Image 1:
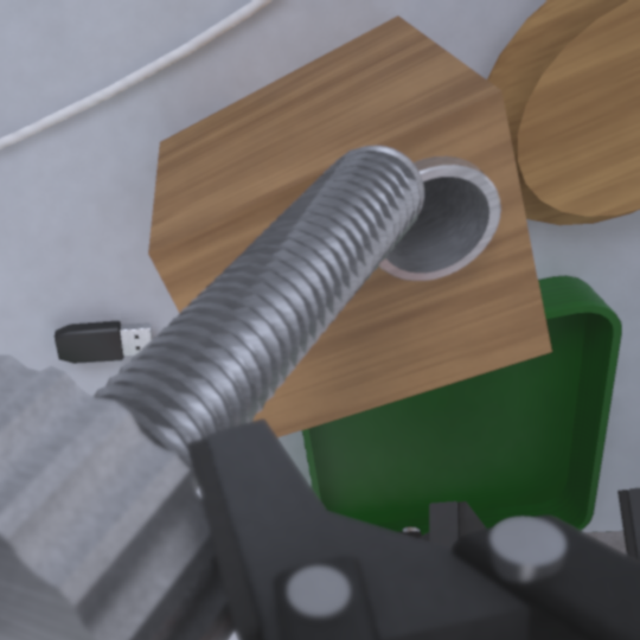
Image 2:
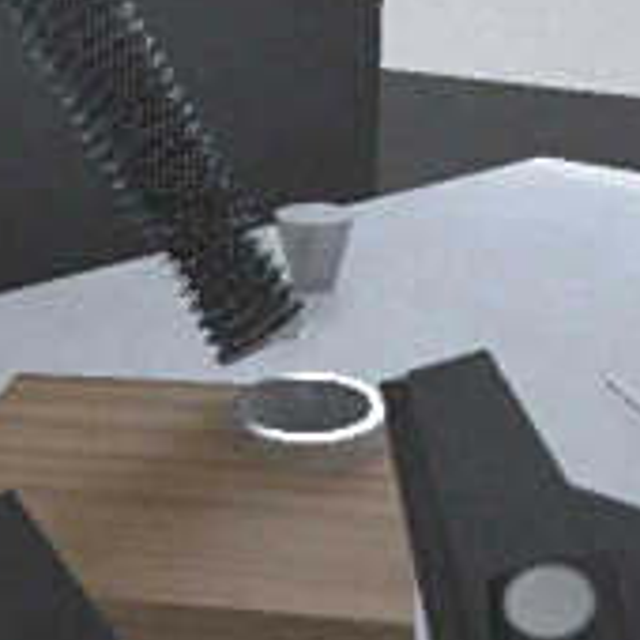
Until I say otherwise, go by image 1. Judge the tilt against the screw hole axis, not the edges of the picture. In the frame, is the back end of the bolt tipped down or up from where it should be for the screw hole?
down
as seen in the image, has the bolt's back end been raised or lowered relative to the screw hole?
it's been lowered.
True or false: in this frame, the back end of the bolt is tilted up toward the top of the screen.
False
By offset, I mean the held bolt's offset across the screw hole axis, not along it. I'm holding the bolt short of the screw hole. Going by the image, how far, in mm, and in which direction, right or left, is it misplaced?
15.3 mm, left
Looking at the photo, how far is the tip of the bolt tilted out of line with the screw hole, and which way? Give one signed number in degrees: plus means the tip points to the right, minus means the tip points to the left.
31°
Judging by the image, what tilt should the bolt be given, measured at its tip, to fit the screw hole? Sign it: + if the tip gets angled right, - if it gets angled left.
-31°
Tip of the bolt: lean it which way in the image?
Left
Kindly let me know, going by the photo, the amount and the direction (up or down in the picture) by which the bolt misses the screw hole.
Up, 8.6 mm
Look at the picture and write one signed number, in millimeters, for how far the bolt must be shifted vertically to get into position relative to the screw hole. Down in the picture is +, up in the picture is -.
+8.6 mm
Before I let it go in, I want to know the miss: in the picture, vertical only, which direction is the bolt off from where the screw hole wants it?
Up
